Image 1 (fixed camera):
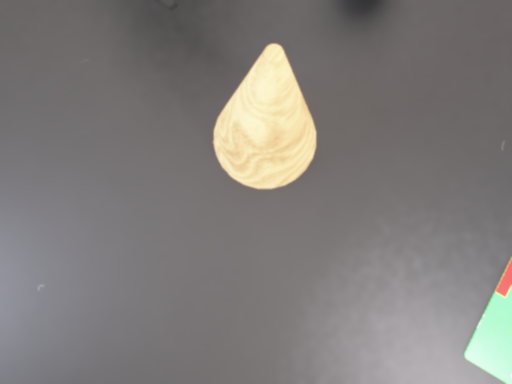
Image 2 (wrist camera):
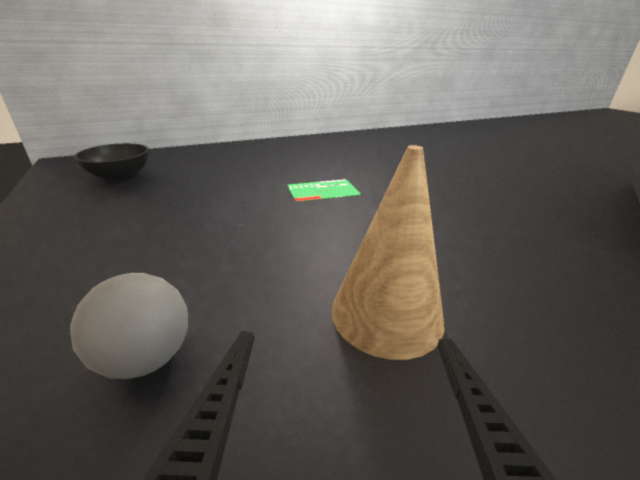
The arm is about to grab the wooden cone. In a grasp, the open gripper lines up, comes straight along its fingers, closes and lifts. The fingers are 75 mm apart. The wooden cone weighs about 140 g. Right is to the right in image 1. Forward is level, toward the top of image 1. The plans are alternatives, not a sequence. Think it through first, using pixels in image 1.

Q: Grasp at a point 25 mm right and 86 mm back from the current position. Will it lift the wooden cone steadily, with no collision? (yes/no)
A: Open fingertips: (216, 142) and (313, 62)
Their height above the table: 66 mm
Way in: clear.
The fingers overlap it by 18 mm from their tips.
Width at the pads: 41 mm
Once gripped, the pads press on it about 20° from head-on.
Weight: about 140 g
Center of mass: (266, 123)
The pads can hold that.
Answer: yes

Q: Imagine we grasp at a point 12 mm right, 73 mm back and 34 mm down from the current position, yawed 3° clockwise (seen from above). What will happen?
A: Open fingertips: (201, 134) and (287, 71)
Their height above the table: 32 mm
Way in: clear.
The fingers overlap it by 10 mm from their tips.
They meet a corner or a slope.
That's too steep for friction to hold.
Answer: It slips out as the fingers close.

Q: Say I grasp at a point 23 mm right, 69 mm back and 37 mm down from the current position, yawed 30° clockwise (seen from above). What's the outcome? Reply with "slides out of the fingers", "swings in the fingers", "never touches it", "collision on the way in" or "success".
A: Open fingertips: (207, 108) and (312, 90)
Their height above the table: 29 mm
Way in: clear.
The fingers overlap it by 13 mm from their tips.
They meet a corner or a slope.
That's too steep for friction to hold.
Answer: slides out of the fingers
